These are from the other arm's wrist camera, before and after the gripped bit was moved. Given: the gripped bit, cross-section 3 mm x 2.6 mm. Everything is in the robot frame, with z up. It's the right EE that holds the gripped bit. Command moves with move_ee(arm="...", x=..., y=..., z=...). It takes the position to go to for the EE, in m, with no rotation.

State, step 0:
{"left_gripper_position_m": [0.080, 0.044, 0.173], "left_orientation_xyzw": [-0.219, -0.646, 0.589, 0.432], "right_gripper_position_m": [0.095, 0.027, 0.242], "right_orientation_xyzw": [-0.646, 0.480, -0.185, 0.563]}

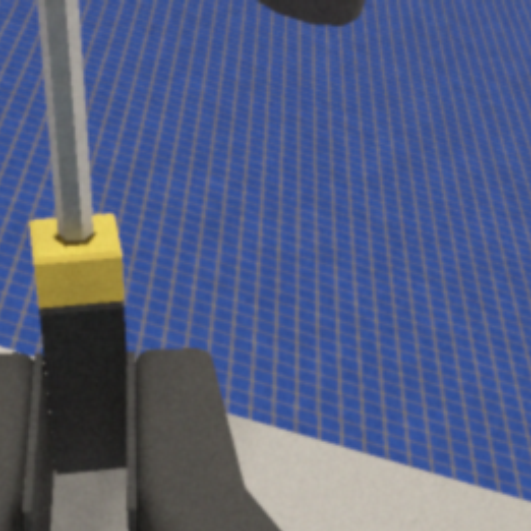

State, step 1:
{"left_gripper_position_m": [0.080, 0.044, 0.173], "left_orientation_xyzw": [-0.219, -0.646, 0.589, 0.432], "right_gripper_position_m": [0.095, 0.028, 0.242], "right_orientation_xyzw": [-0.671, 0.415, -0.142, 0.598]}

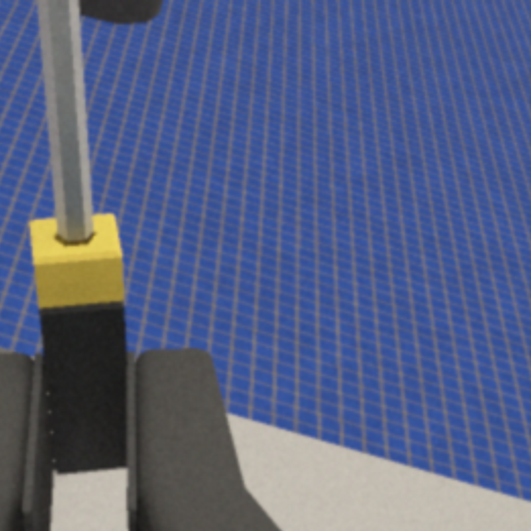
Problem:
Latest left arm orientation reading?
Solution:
[-0.219, -0.646, 0.589, 0.432]
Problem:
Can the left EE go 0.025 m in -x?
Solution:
move_ee(arm="left", x=0.055, y=0.044, z=0.173)
